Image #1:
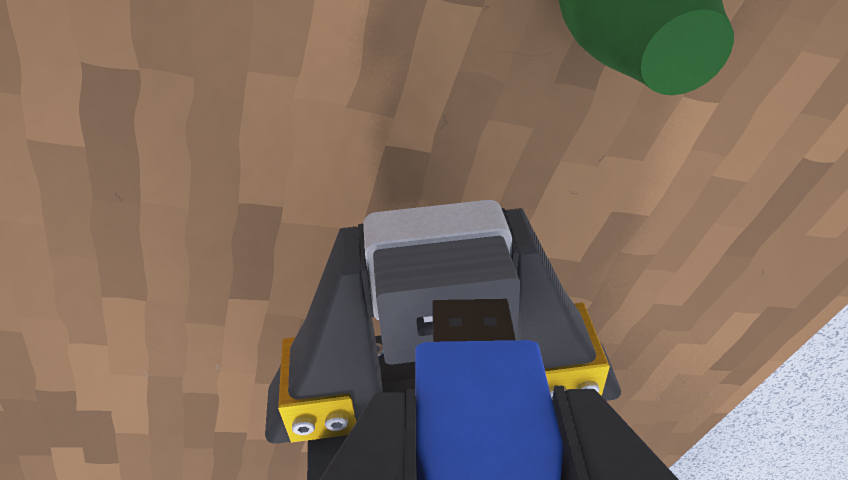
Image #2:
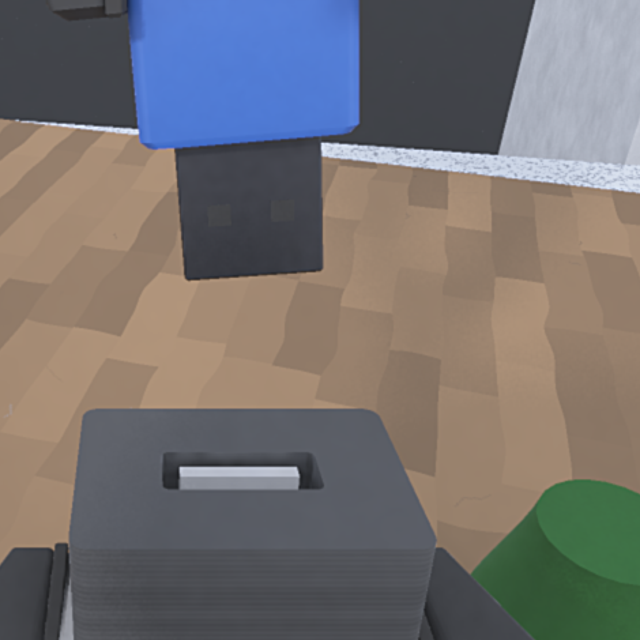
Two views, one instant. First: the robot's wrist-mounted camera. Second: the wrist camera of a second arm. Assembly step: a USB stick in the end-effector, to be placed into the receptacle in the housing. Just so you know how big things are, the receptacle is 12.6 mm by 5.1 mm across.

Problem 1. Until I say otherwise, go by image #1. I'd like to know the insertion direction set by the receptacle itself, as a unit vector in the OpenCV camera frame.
[-0.11, -0.60, 0.79]
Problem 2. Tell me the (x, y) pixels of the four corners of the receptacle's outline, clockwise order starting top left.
x=416, y=317, x=483, y=309, x=482, y=328, x=417, y=336
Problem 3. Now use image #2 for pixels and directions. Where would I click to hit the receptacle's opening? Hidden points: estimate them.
x=240, y=470
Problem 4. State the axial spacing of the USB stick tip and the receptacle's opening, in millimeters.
11.6 mm
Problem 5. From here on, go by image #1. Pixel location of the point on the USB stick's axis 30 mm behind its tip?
x=488, y=468
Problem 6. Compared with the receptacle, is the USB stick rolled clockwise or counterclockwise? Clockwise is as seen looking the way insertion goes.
clockwise
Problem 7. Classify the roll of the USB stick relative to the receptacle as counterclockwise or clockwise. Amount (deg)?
clockwise, 3°
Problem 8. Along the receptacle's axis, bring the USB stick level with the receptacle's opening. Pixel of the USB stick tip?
x=458, y=264
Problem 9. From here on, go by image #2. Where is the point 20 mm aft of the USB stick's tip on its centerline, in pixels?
x=240, y=32
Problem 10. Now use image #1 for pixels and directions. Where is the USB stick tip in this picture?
x=469, y=309
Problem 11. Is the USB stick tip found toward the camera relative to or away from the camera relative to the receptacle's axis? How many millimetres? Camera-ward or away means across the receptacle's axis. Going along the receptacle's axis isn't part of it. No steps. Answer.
toward, 13.8 mm
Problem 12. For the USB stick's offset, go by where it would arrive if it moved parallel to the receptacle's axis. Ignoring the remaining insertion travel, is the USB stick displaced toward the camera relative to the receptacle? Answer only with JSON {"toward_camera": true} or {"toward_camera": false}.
{"toward_camera": true}
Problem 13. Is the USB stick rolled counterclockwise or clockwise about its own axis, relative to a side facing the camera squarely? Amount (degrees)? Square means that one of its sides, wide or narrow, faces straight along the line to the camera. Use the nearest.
clockwise, 7°
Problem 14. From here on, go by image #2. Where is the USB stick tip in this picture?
x=252, y=269
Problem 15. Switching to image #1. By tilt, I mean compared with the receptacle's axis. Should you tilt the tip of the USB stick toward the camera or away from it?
toward
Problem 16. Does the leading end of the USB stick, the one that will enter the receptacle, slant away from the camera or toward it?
away
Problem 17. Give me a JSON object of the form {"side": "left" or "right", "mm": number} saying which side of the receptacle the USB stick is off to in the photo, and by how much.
{"side": "right", "mm": 3.8}
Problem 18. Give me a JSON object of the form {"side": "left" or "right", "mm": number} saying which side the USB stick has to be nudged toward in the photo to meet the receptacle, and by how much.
{"side": "left", "mm": 3.8}
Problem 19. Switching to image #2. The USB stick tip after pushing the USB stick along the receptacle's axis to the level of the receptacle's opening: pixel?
x=245, y=382
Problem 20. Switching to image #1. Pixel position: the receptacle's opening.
x=450, y=323
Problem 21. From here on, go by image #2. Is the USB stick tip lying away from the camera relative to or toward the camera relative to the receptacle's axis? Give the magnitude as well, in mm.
away, 14.3 mm
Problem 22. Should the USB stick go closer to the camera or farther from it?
Closer
